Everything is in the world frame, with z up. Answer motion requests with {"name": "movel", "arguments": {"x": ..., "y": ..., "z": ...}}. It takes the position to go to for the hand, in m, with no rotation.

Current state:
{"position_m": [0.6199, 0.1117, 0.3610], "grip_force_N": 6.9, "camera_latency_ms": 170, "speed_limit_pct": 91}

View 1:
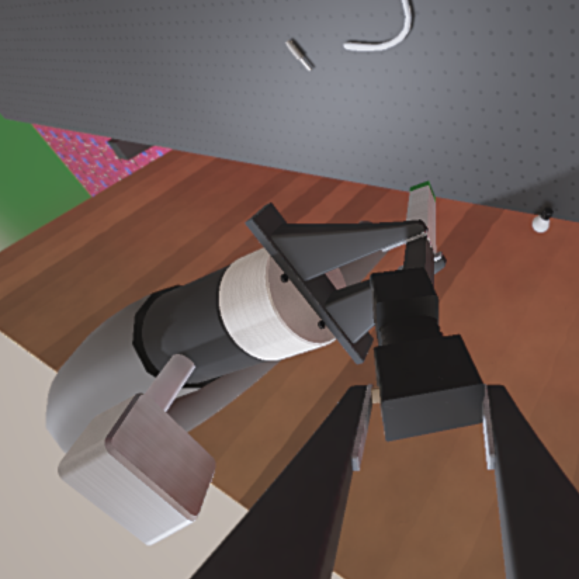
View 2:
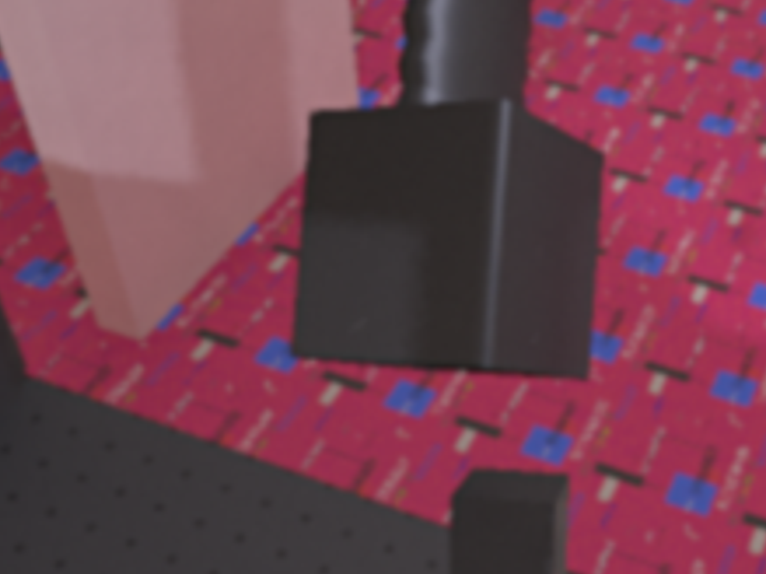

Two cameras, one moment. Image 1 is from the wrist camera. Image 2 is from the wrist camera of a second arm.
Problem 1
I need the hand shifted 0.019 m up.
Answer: {"name": "movel", "arguments": {"x": 0.6199, "y": 0.1117, "z": 0.3800}}
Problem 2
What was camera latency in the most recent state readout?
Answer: 170 ms
